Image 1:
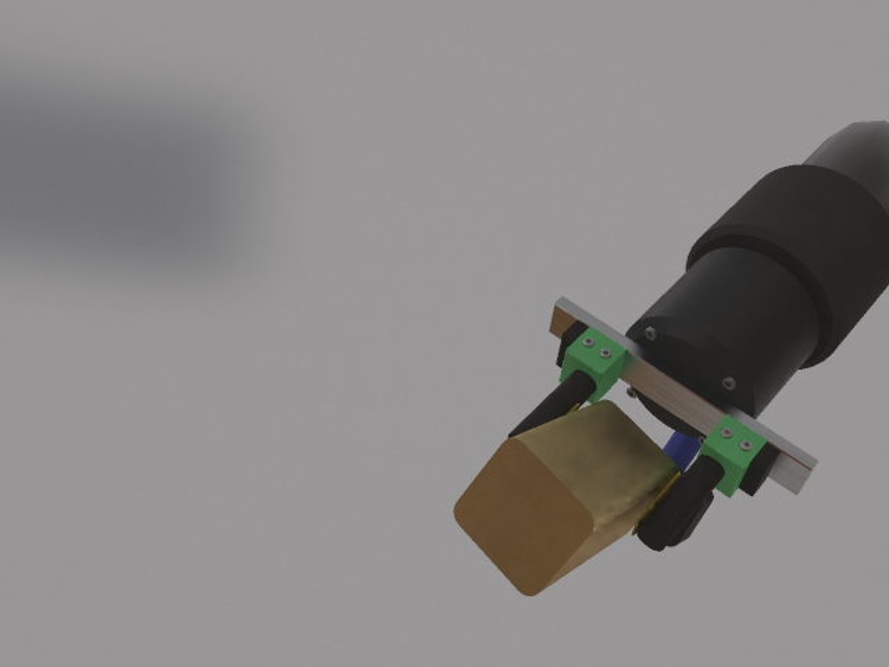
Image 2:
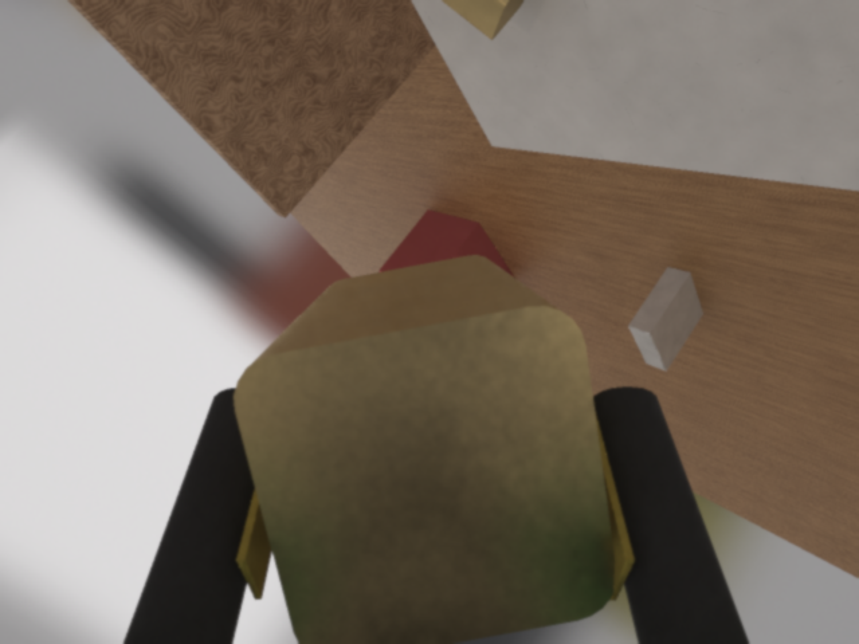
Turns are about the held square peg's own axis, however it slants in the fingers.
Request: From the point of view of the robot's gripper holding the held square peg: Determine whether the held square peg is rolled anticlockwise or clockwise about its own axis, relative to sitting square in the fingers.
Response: anticlockwise
